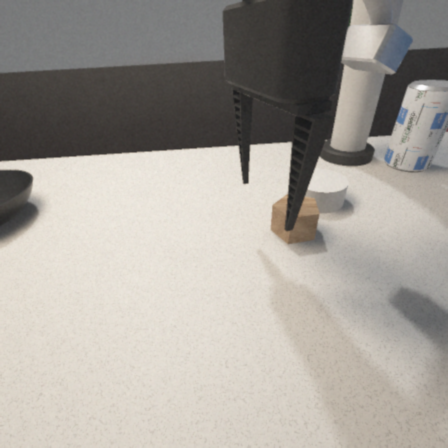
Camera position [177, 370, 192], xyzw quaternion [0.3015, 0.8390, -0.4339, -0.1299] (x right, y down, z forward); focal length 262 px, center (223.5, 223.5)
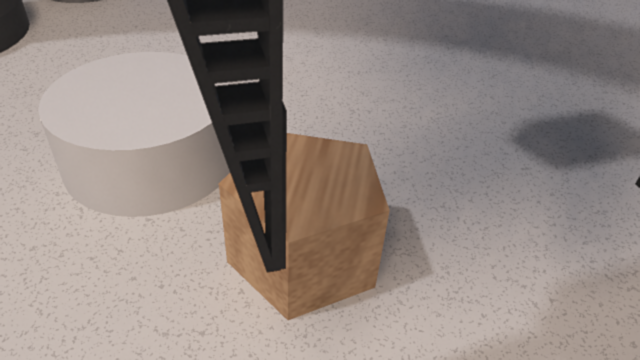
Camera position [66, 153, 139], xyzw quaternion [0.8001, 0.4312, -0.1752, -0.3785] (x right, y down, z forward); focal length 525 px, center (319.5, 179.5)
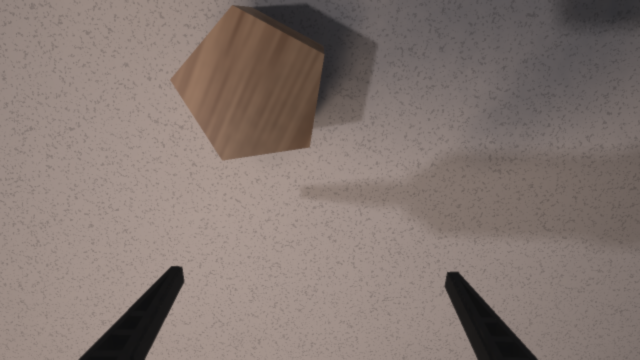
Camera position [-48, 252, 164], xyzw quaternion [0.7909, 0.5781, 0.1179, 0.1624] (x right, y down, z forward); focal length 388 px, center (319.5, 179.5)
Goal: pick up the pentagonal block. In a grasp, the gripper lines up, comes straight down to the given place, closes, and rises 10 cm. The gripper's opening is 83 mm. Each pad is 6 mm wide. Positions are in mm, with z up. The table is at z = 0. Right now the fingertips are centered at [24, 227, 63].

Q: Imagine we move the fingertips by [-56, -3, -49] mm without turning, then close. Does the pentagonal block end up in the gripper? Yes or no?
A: Yes
